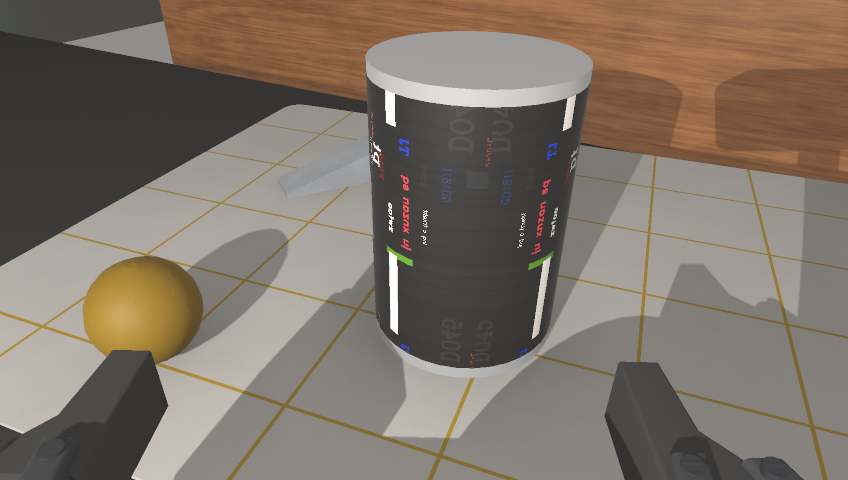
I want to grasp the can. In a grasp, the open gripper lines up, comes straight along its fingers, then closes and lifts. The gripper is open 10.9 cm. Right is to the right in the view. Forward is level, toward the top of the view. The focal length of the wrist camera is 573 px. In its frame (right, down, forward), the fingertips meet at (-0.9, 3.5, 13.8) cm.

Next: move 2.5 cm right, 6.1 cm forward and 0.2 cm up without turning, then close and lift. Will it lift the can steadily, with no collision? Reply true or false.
false
